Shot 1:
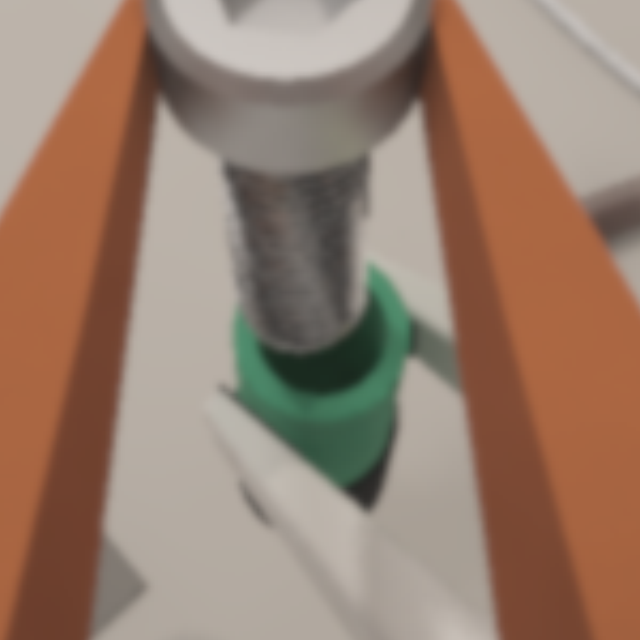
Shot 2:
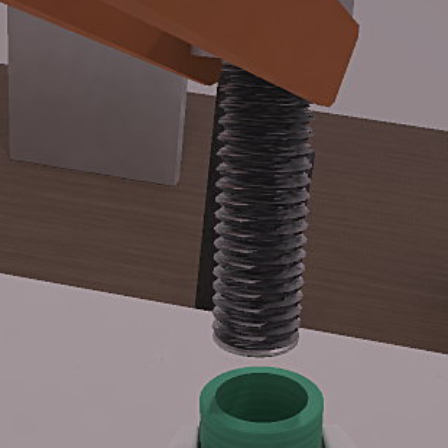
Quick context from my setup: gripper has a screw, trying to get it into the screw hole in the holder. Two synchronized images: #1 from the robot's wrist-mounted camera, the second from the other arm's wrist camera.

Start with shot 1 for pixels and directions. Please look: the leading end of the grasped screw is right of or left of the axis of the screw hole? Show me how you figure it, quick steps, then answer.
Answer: Tip at [300, 292], screw hole at [321, 329]
Gap along the axis ≈ 12.6 mm
Pushed straight in, it lands at [299, 321]
Its miss has a component of 22.6 px left
Scale that way ≈ 6.3 px/mm
Offset = 22.6 / 6.3 = 3.6 mm
=> left
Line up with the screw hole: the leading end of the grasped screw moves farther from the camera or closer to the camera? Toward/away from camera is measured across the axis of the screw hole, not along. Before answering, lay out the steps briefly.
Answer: Shot 1: tip at [300, 292], screw hole at [321, 329]
Shot 2: tip at [255, 340], screw hole at [261, 396]
Let g be the gap along the axis, d the offset away from shot 1's camera, and s the offset to the right in shot 1
s ≈ -3.6 mm
In shot 1 it looks 5.1 mm out along the axis: 0.34 g + 0.94 d + 0.02 s = 5.1
In shot 2 it looks 12.4 mm out along the axis: 0.85 g + 0.34 d - 0.4 s = 12.4
Solving: g = 12.5 mm, d = 1.0 mm
=> closer
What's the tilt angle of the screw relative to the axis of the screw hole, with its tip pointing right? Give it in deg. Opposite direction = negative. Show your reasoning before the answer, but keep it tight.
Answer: Tip at [300, 292]
50 mm back along its center line: [292, 108]
If it were straight, that would be at [305, 134]
The difference has a component of 14.0 px left
At about 8.3 px/mm, that's 14.0 / 8.3 = 1.7 mm
Its tail end leans asin(1.7 / 50) = 2° that way, so its tip points right
=> +2
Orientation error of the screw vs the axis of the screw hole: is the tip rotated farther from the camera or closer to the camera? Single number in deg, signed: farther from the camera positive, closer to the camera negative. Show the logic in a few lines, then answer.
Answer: If it were straight, the screw would be seen about 21° from end-on
It's seen about 26° from end-on
Its tail end leans 26 - 21 = 5° farther from the camera, so its tip points closer to the camera
=> -5
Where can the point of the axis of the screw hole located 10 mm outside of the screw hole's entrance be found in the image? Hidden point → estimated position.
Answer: [323, 305]
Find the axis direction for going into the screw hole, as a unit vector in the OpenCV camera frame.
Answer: [0.00, 0.57, 0.82]
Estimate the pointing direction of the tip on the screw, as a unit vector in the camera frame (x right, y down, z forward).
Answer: [0.03, 0.63, 0.77]
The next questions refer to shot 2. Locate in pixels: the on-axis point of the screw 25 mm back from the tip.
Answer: [260, 232]
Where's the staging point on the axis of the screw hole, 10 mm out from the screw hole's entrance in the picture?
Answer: [262, 357]
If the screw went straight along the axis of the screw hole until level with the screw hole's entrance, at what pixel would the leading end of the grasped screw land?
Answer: [254, 388]
